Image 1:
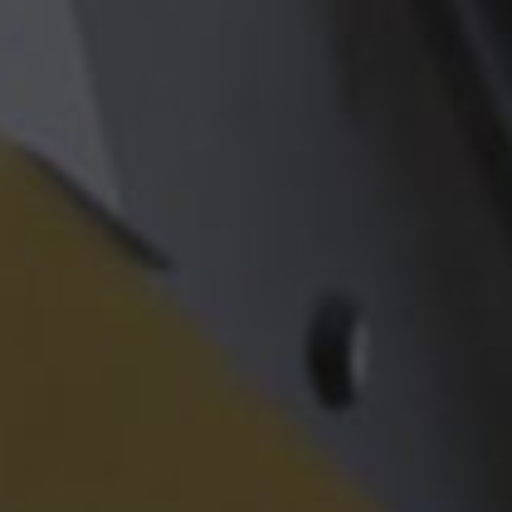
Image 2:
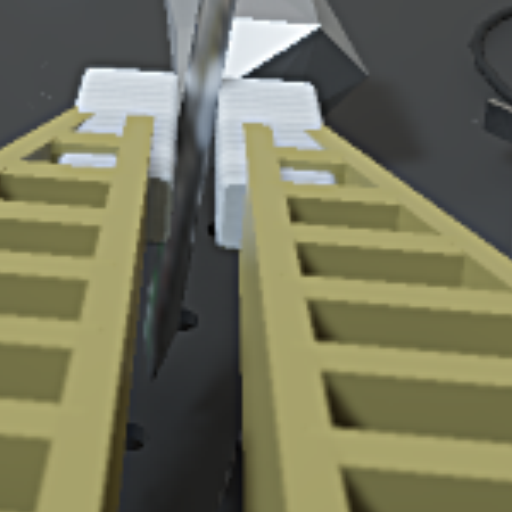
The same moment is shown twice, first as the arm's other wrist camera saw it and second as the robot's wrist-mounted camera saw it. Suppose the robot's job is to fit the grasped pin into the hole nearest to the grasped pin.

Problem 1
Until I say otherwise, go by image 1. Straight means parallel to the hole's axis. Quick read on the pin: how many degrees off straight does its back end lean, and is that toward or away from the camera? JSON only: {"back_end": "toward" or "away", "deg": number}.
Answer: {"back_end": "away", "deg": 8.5}
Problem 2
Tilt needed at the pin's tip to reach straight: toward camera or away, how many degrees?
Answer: Away, 8.5°
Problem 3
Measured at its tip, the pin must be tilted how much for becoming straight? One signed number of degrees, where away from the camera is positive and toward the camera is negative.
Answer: +8.5°
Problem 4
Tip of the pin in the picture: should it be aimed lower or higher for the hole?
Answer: higher
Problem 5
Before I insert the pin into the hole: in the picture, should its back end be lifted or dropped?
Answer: Dropped
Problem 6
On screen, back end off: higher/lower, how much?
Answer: Higher, 14.5°
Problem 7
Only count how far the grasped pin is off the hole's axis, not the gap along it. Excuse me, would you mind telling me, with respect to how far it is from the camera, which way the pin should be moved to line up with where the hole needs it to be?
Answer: Farther from the camera
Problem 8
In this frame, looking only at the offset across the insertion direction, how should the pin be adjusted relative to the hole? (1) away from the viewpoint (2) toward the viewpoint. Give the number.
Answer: 1
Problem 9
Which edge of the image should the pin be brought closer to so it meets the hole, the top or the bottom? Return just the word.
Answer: bottom
